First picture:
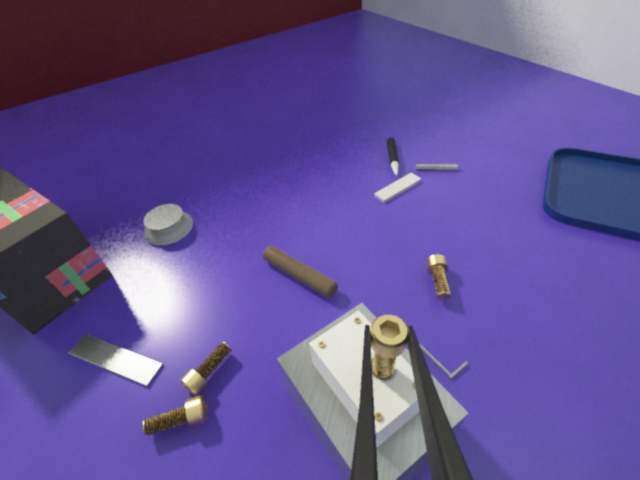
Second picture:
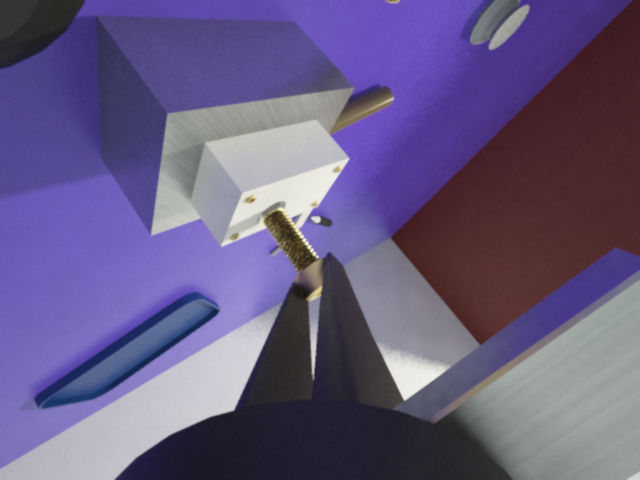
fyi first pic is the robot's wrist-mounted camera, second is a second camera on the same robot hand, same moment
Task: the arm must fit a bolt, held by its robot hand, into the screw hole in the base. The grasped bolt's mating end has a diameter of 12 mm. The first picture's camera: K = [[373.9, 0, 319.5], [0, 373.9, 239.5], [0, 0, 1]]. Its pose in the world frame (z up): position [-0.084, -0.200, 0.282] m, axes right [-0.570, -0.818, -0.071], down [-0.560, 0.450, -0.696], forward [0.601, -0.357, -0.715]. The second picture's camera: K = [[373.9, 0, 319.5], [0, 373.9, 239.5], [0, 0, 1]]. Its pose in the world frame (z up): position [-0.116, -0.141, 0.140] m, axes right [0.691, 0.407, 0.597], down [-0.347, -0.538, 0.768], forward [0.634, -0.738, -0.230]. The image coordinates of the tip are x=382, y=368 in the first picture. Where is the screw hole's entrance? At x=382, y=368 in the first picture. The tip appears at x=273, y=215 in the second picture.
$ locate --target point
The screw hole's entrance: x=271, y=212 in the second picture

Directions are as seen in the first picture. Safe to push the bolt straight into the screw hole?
No. Move the bolt 1 mm away from the viewer. Then push it straight in.

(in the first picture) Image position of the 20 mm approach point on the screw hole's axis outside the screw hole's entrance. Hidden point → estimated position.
x=384, y=351

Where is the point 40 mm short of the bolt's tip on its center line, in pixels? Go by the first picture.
x=389, y=331

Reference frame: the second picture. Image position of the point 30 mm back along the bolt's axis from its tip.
x=310, y=267

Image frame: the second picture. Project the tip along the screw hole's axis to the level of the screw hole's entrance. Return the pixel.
x=270, y=212

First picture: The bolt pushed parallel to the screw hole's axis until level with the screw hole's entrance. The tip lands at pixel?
x=382, y=369

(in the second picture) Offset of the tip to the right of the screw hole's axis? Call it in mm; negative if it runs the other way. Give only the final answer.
0
